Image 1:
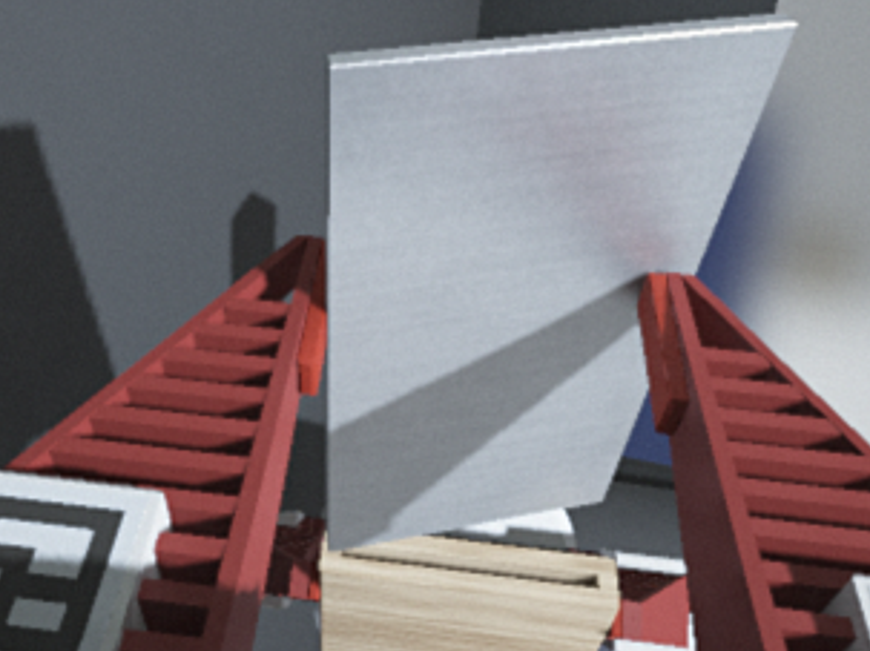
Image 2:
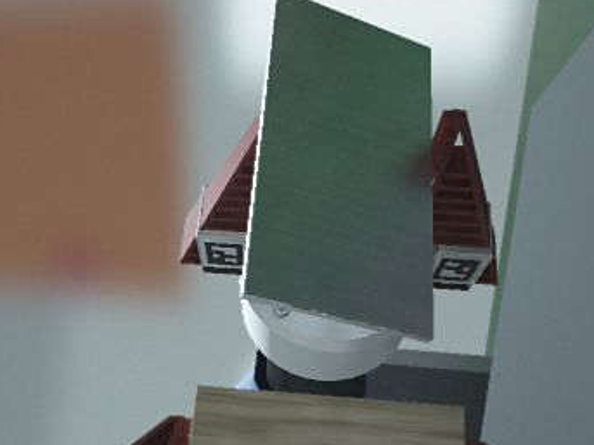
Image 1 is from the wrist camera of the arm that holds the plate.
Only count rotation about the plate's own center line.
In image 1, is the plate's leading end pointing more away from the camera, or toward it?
away
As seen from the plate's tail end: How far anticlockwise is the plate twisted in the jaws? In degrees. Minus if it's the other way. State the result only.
18.5
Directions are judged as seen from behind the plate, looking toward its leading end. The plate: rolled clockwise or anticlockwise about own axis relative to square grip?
anticlockwise
